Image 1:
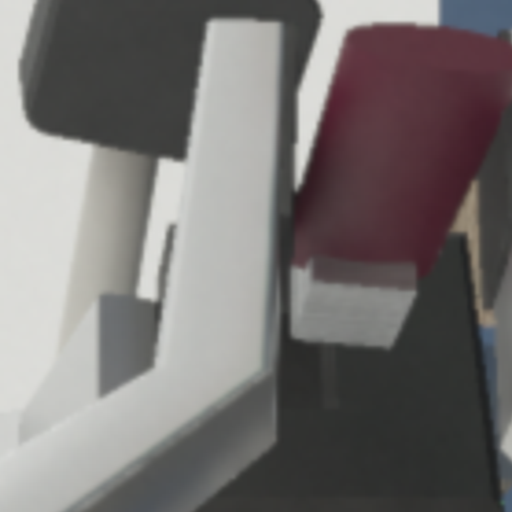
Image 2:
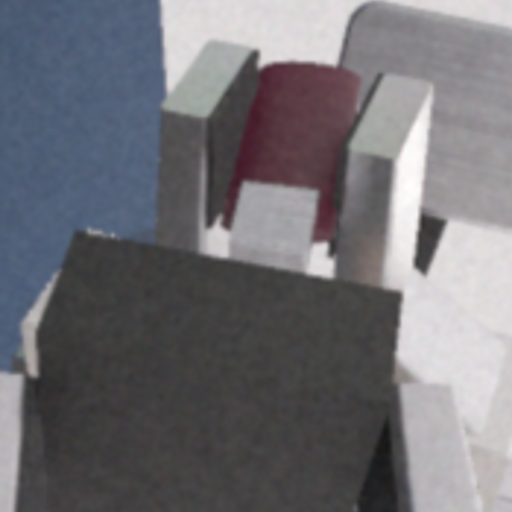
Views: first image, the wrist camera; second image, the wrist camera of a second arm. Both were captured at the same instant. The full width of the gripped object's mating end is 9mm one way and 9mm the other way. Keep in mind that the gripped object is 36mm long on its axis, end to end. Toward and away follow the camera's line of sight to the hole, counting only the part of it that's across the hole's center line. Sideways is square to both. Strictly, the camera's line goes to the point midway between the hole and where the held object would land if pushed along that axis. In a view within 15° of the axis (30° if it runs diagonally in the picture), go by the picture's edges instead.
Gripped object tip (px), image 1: [340, 302]
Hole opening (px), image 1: [285, 360]
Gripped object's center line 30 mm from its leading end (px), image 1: [419, 97]
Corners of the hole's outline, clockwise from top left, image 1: [232, 311], [331, 314], [338, 409], [236, 408]
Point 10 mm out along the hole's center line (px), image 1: [303, 319]
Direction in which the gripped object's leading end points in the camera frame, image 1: [-0.18, 0.60, 0.78]
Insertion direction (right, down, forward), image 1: [-0.18, 0.51, 0.84]
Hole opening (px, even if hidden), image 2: [269, 366]
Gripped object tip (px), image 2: [265, 275]
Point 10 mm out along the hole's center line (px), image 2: [282, 304]
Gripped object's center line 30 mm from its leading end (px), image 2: [303, 103]
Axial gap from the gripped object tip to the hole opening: 14.2 mm
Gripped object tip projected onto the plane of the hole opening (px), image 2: [245, 362]
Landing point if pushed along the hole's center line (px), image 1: [311, 360]

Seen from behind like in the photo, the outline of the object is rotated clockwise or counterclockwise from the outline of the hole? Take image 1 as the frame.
clockwise

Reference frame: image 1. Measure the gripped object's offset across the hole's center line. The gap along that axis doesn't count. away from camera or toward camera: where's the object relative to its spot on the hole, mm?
away from camera, 1.2 mm

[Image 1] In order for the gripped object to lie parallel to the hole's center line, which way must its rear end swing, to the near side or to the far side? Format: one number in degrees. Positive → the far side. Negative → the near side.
-6

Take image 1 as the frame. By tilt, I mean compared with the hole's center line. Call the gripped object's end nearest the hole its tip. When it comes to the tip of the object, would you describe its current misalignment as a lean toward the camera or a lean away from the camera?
Toward

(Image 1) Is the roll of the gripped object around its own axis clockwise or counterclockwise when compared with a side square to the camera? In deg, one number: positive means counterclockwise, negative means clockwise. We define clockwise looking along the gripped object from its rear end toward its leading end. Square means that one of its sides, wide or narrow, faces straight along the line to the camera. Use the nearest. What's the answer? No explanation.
19

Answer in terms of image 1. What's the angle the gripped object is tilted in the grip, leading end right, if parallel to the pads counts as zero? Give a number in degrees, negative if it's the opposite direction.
-9

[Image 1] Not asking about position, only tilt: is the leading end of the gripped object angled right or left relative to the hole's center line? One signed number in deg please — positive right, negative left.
3

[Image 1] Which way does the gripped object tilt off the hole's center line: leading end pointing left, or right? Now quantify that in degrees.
Right, 3°

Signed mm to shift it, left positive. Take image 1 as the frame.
2.4 mm

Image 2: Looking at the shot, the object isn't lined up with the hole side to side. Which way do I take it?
Right
